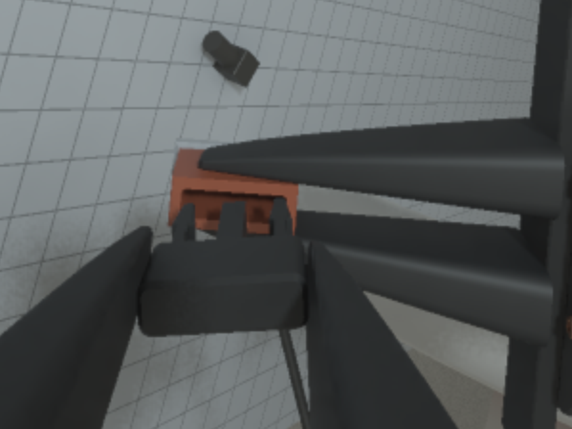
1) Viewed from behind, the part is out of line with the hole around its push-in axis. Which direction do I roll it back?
Clockwise
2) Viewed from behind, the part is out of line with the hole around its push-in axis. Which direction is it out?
Counterclockwise
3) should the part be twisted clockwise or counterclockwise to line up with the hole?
clockwise
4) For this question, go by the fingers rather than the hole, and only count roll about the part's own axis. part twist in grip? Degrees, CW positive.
-8°
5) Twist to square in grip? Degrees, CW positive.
+8°
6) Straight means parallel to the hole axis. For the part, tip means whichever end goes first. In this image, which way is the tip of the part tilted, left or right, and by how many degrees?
Right, 3 degrees
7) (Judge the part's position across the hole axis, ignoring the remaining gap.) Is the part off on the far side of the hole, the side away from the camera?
No
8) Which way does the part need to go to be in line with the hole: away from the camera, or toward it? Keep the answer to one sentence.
It needs to go away from the camera.
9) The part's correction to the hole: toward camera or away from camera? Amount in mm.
Away from camera, 3.9 mm.
